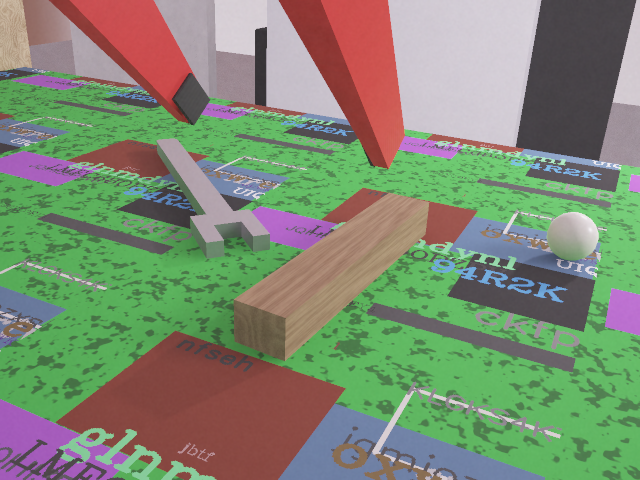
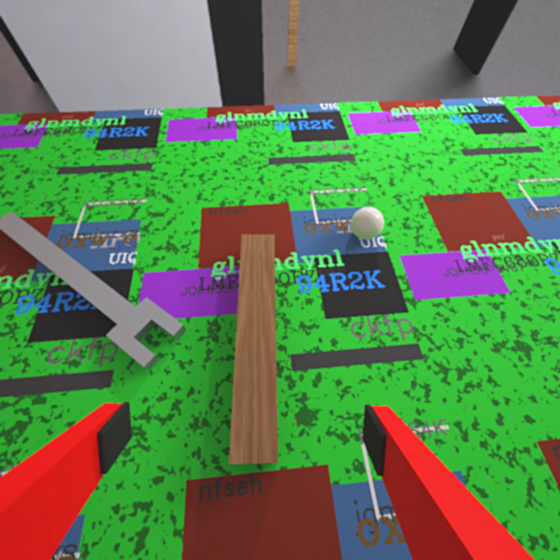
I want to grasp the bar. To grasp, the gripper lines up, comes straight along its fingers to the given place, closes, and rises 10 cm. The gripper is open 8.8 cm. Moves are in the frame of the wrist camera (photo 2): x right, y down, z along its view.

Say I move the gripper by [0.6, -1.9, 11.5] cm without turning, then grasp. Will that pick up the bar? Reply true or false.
true
